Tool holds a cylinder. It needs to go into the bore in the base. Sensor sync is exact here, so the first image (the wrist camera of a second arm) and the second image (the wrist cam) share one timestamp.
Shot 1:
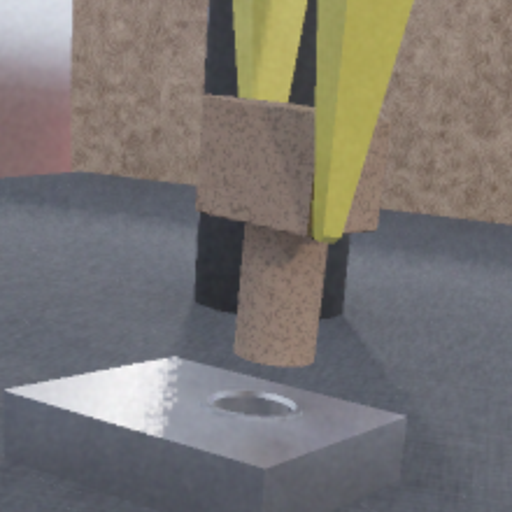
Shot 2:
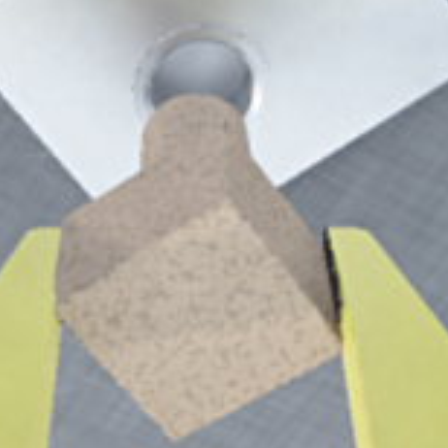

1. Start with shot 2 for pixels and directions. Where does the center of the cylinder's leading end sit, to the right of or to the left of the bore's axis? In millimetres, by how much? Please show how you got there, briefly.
Leading end at [195, 143], bore at [203, 93]
Gap along the axis ≈ 13.4 mm
Pushed straight in, it lands at [191, 113]
Its miss has a component of 13.8 px left
Scale that way ≈ 4.92 px/mm
Offset = 13.8 / 4.92 = 2.8 mm
Final answer: Left, 2.8 mm

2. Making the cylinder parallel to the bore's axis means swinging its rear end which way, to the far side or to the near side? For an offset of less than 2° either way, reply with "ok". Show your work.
If it were straight, the cylinder would be seen about 27° from end-on
It's seen about 28° from end-on
Its rear end leans 28 - 27 = 1° to the far side, so its leading end points to the near side
Final answer: ok

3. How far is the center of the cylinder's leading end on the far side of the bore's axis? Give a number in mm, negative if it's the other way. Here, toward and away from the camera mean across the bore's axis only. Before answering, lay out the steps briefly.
Shot 2: leading end at [195, 143], bore at [203, 93]
Shot 1: leading end at [274, 355], bore at [252, 402]
Let g be the gap along the axis, d the offset away from shot 2's camera, and s the offset to the right in shot 2
s ≈ -2.8 mm
In shot 2 it looks 9.3 mm out along the axis: 0.42 g + 0.91 d + 0.01 s = 9.3
In shot 1 it looks 12.8 mm out along the axis: 0.97 g + 0.12 d + 0.23 s = 12.8
Solving: g = 13.4 mm, d = 4.1 mm
Final answer: 4.1

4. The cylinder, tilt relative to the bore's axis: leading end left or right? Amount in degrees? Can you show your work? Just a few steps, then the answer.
Leading end at [195, 143]
50 mm back along its center line: [199, 289]
If it were straight, that would be at [212, 285]
The difference has a component of 13.6 px left
At about 6.26 px/mm, that's 13.6 / 6.26 = 2.2 mm
Its rear end leans asin(2.2 / 50) = 3° that way, so its leading end points right
Final answer: Right, 3°
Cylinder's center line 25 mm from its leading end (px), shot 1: [284, 259]
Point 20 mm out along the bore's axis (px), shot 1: [257, 328]
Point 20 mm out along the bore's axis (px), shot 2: [209, 138]
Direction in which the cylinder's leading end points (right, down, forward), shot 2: [0.00, -0.54, 0.84]
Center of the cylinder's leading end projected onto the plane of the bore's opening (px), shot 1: [270, 404]
